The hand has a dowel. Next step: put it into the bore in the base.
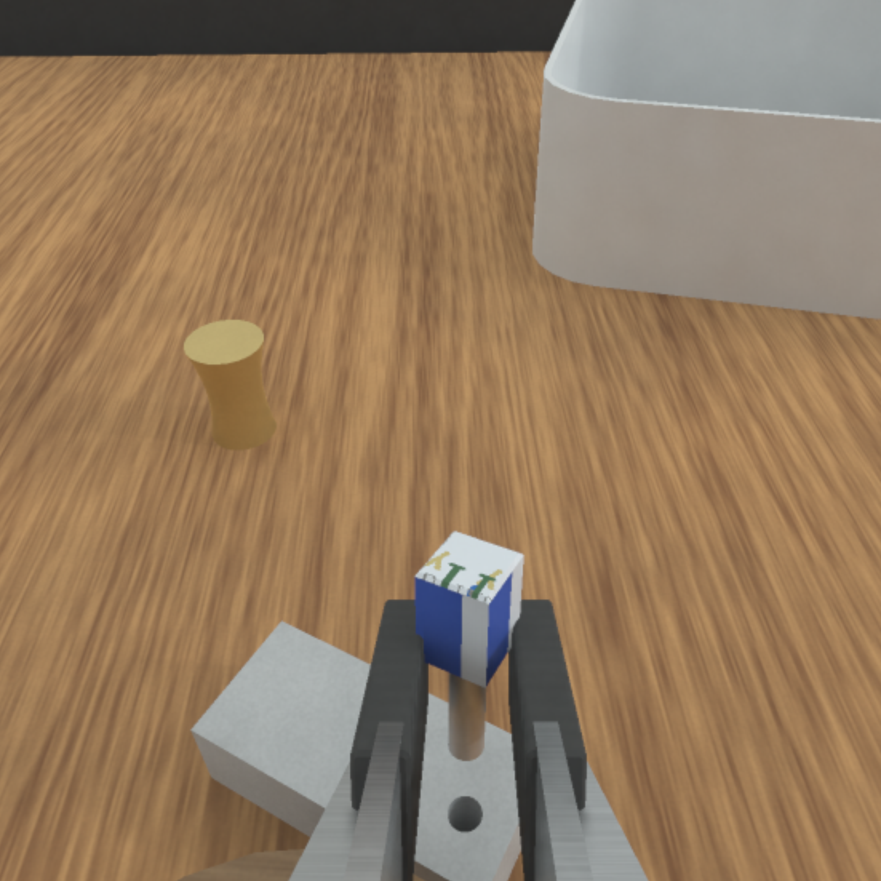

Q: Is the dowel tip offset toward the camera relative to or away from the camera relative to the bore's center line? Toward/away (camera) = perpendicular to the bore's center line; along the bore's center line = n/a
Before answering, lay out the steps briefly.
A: Tip at [466, 745], bore at [465, 813]
Gap along the axis ≈ 17.4 mm
Pushed straight in, it lands at [465, 797]
Its miss has a component of 16.5 px away from the camera
Scale that way ≈ 6.31 px/mm
Offset = 16.5 / 6.31 = 2.6 mm
=> Away
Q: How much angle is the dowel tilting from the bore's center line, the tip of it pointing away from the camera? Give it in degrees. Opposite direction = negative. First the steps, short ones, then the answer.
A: If it were straight, the dowel would be seen about 27° from end-on
It's seen about 38° from end-on
Its rear end leans 38 - 27 = 11° away from the camera, so its tip points toward the camera
=> -11
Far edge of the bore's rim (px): [465, 795]
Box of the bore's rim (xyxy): [447, 795, 482, 832]
